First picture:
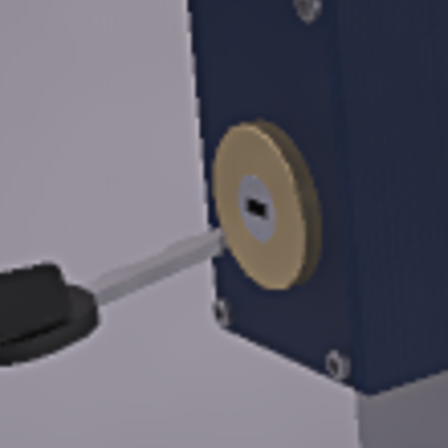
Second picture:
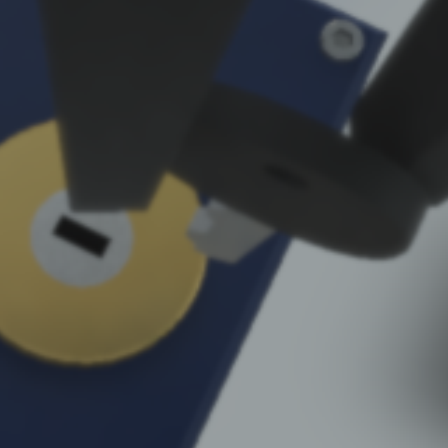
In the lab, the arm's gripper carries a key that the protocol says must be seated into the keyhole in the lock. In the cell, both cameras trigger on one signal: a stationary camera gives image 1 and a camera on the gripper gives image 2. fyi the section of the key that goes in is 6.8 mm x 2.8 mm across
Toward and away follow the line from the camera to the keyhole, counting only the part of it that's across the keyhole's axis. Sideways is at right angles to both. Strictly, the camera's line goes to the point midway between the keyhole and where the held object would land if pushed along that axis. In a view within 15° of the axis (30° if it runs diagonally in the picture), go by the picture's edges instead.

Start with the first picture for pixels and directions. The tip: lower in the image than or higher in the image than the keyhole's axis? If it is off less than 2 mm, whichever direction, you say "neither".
Lower

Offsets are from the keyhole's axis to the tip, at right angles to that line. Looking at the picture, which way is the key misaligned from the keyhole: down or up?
Down

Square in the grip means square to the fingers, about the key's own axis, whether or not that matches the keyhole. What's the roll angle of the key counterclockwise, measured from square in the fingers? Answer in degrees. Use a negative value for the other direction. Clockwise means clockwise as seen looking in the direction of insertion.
-27.6

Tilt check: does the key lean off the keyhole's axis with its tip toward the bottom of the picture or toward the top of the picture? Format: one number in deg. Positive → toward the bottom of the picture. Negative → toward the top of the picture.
-7.1

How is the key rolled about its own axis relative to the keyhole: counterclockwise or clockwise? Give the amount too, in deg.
0.7° counterclockwise

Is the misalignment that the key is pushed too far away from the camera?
No
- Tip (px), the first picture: (222, 236)
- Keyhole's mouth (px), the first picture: (256, 208)
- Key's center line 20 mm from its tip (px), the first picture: (128, 277)
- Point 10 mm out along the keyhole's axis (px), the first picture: (210, 220)
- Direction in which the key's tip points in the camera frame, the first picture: [0.77, -0.31, 0.55]
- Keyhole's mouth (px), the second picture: (81, 236)
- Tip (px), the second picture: (206, 242)
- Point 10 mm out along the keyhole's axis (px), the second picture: (88, 213)
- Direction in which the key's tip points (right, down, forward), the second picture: [0.00, 0.15, 0.99]
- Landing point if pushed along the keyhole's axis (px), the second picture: (186, 275)
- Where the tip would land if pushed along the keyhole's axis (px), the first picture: (296, 215)
